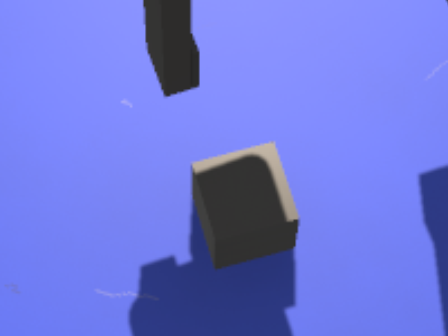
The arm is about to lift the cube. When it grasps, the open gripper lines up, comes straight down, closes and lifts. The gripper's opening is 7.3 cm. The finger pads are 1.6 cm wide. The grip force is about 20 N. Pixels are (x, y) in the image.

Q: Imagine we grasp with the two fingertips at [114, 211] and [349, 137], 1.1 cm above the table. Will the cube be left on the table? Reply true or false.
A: false
